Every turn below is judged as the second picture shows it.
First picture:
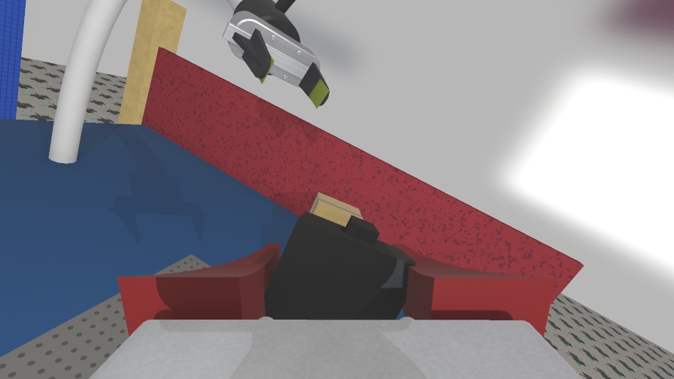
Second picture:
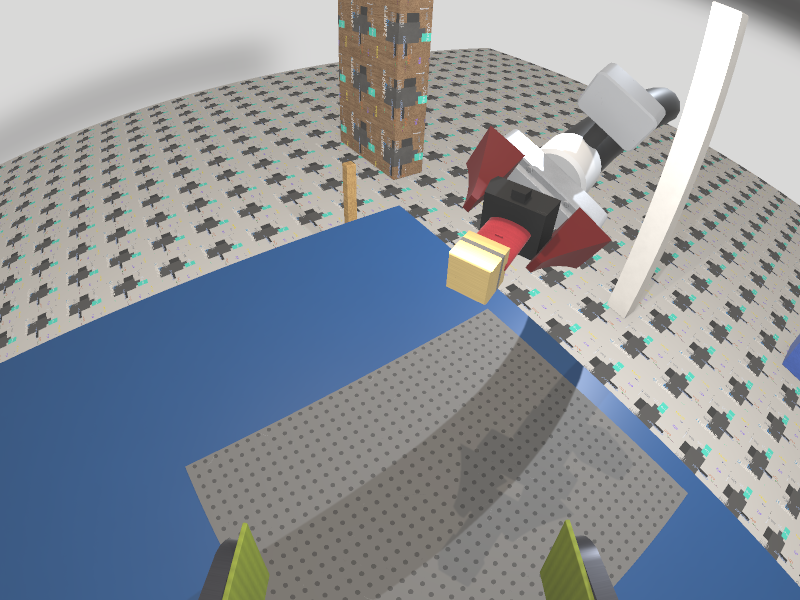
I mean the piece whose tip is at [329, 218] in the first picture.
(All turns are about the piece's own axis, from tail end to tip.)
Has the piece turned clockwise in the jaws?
no
